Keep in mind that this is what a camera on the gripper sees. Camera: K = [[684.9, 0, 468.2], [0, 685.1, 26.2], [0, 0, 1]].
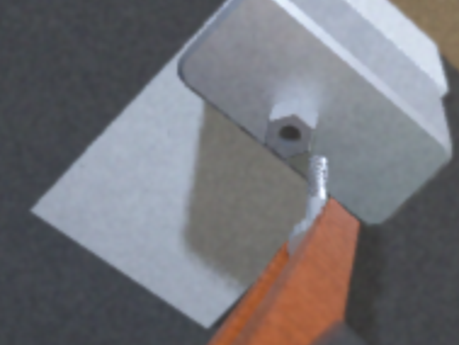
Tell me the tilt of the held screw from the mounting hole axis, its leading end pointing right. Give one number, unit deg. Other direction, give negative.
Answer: -5
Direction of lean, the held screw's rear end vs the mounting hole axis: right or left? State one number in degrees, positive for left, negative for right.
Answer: -5
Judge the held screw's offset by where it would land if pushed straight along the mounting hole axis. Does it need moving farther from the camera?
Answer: No.
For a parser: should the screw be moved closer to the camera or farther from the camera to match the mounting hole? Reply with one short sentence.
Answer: It should be moved closer to the camera.
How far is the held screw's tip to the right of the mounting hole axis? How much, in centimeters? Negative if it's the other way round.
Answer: +0.7
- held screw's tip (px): (317, 163)
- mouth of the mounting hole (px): (289, 136)
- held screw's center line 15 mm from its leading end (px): (316, 202)
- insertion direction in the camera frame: [-0.12, -0.27, 0.96]
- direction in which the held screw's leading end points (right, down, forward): [-0.19, -0.34, 0.92]
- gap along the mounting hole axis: 0.2 cm
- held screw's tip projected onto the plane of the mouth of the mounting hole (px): (318, 158)
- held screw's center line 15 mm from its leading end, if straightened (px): (311, 197)
